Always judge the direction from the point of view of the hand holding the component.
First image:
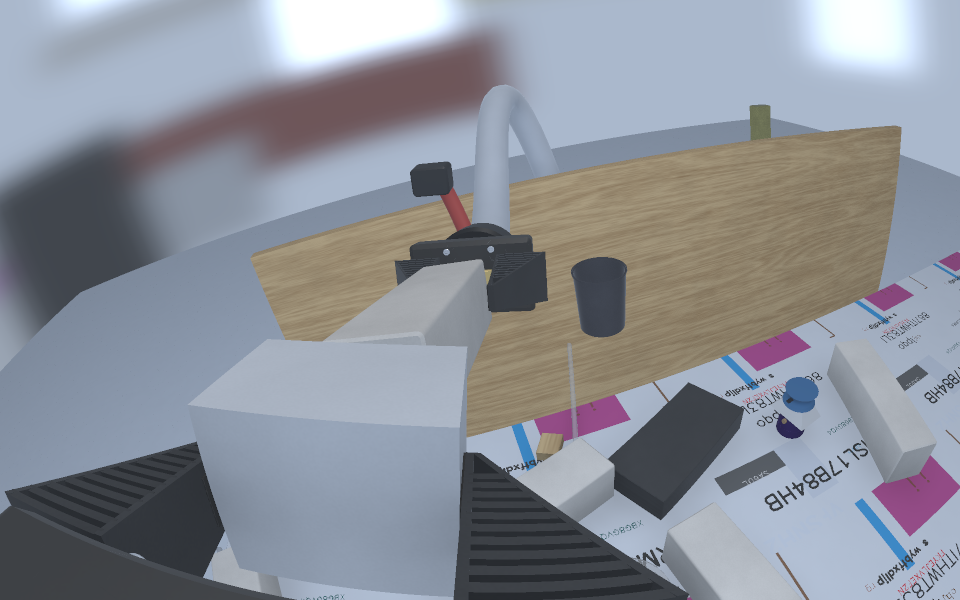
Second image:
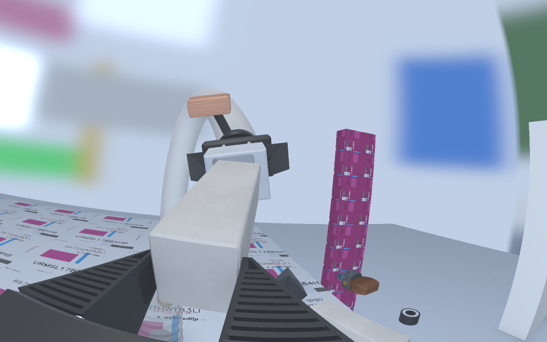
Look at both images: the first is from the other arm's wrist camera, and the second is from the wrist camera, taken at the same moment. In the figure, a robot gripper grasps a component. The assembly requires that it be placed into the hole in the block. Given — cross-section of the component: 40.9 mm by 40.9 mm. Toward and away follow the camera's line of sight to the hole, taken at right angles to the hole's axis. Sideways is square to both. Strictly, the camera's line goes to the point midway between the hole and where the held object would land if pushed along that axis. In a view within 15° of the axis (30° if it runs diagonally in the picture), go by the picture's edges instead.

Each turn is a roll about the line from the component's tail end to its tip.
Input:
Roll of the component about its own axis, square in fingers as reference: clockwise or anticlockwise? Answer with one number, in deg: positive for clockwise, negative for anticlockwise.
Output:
4.5

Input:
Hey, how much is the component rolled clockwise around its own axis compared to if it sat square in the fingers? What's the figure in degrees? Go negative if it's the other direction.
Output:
4.5
